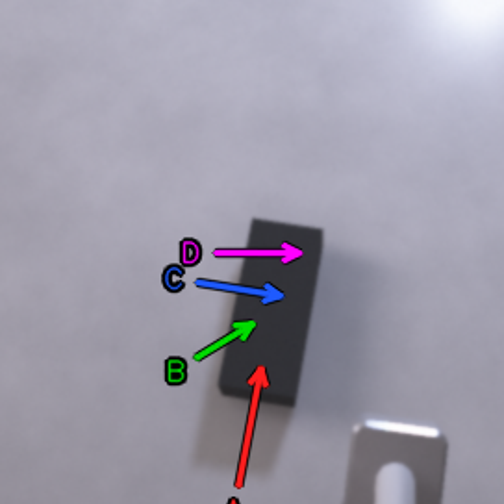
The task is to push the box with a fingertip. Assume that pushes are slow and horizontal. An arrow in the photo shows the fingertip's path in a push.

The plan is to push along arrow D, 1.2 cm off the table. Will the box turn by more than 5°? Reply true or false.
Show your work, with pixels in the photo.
The push goes from [216, 252] to [299, 253].
In the photo, it goes mostly right.
The center of mass is at [273, 311].
The push's line passes above the center of mass.
Pushing right, above the center of mass, turns it clockwise.
Answer: true
